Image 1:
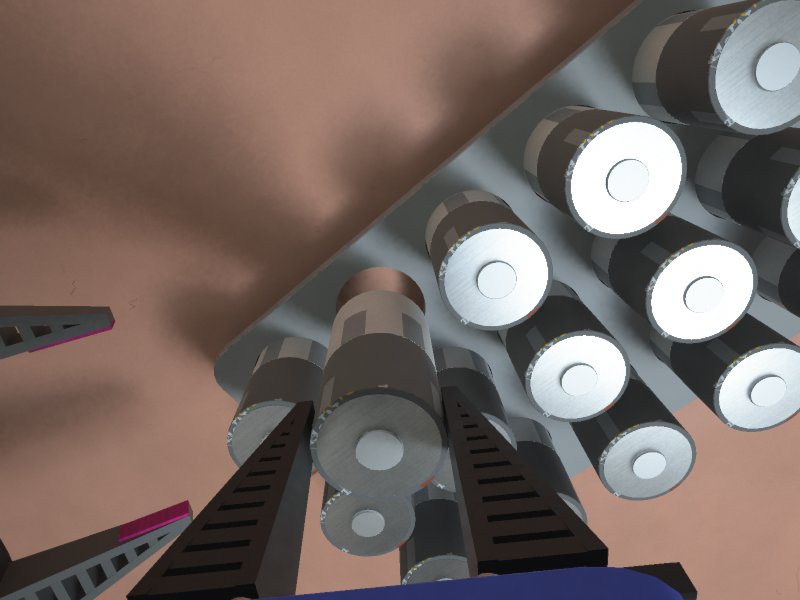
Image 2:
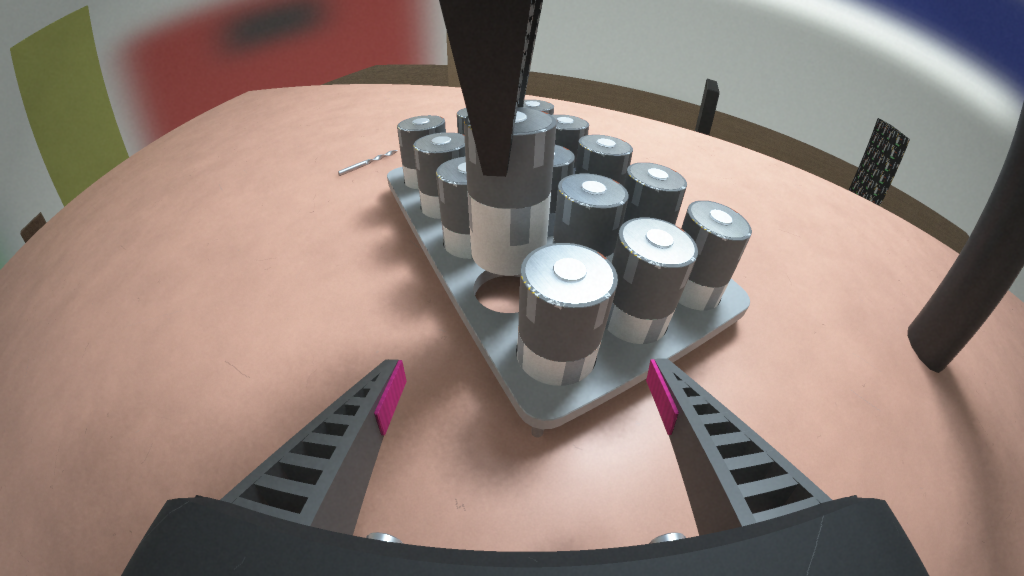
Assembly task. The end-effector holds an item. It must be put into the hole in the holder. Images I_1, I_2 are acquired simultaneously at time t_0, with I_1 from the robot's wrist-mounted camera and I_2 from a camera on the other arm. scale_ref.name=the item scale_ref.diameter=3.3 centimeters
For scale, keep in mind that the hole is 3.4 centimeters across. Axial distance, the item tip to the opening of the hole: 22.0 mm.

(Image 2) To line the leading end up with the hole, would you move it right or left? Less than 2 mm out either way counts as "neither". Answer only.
neither
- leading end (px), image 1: [380, 334]
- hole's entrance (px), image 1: [380, 309]
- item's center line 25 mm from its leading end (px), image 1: [380, 371]
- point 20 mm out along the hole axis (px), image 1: [380, 332]
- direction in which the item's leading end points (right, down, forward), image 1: [-0.03, -0.38, 0.92]
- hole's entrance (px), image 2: [508, 287]
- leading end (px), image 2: [508, 251]
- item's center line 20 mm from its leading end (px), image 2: [509, 213]
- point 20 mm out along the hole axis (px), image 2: [509, 254]
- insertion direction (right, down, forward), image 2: [-0.02, 0.71, 0.70]
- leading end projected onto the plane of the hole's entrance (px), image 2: [508, 287]
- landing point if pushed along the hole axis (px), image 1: [380, 309]
